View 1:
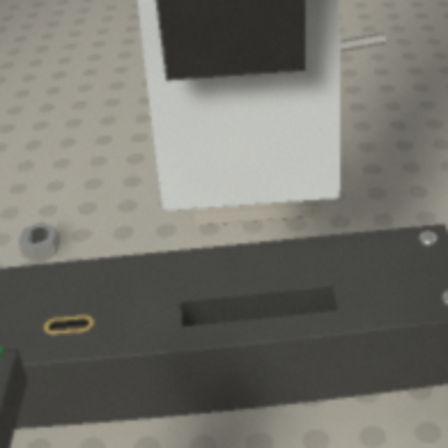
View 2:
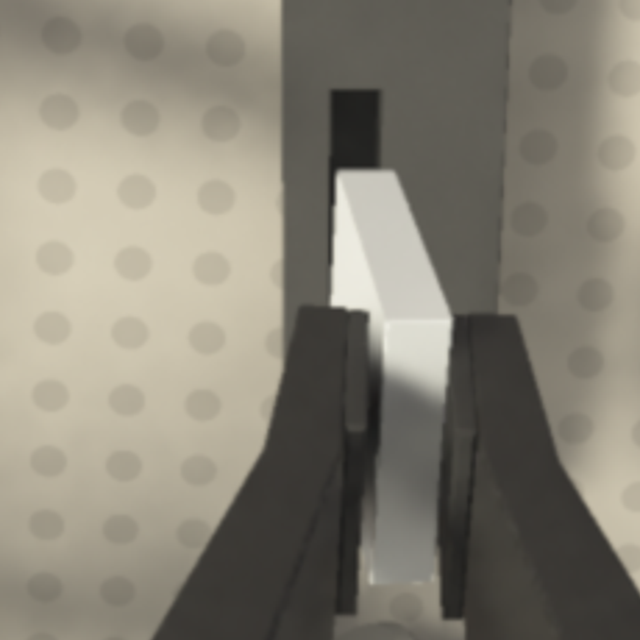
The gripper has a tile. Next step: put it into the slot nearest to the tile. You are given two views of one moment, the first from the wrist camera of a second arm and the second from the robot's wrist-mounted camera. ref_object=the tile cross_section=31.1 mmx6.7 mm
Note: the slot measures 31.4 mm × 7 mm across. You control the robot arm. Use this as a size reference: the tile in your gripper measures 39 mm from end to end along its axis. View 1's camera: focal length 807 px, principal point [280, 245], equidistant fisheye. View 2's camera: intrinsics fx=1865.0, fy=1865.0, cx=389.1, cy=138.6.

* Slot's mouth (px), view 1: [258, 306]
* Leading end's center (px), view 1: [250, 195]
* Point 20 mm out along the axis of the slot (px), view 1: [253, 230]
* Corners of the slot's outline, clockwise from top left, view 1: [180, 302], [332, 286], [338, 310], [181, 326]
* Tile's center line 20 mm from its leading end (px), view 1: [244, 92]
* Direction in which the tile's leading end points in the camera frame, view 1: [0.03, 0.82, 0.57]
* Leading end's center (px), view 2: [359, 288]
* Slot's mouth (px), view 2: [354, 197]
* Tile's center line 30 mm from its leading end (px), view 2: [397, 413]
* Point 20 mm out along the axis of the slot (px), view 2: [357, 260]
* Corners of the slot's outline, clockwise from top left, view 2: [329, 88], [382, 88], [378, 301], [328, 301]
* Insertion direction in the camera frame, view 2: [-0.04, -0.37, 0.93]
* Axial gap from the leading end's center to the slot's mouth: 28.1 mm
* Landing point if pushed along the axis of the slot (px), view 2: [354, 196]
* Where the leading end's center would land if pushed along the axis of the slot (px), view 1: [257, 306]
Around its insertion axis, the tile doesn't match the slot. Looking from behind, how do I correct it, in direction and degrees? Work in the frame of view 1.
Counter-clockwise by 2°
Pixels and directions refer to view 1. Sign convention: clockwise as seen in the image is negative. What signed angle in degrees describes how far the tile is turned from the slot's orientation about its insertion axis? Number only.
-2
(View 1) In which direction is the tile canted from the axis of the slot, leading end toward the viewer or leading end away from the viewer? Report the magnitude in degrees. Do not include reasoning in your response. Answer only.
Toward, 6 degrees
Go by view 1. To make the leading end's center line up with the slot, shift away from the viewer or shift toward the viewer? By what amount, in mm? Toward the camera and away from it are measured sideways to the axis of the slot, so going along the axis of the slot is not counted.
0.0 mm
